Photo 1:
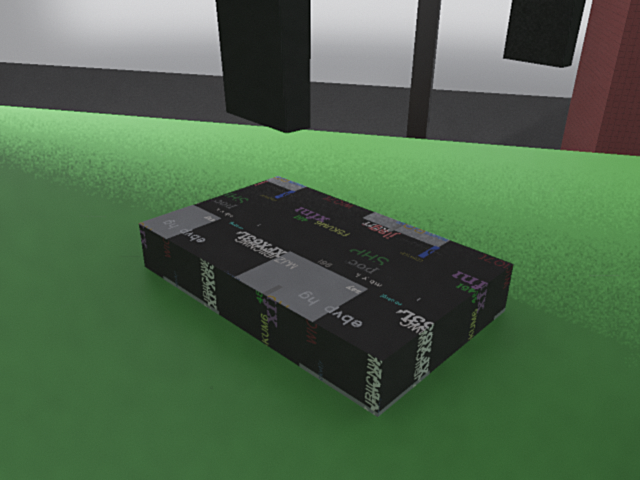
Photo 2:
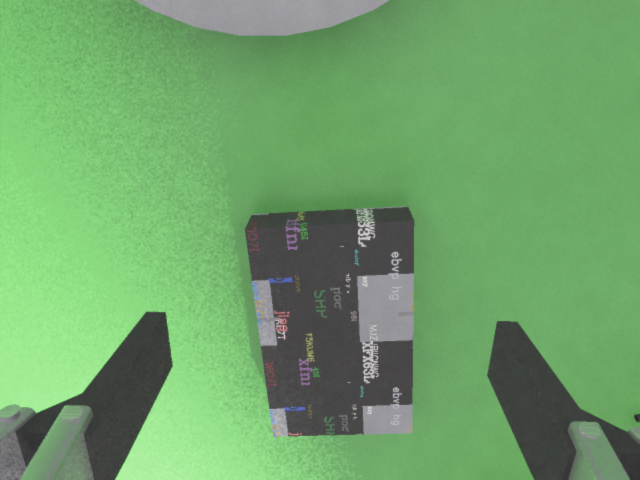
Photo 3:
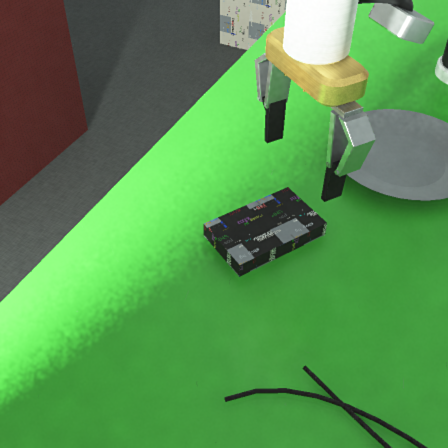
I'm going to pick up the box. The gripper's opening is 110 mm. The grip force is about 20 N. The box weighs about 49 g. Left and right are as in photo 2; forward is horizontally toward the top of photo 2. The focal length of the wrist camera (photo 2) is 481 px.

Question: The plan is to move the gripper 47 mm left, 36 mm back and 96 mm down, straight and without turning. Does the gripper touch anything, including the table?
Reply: Yes.
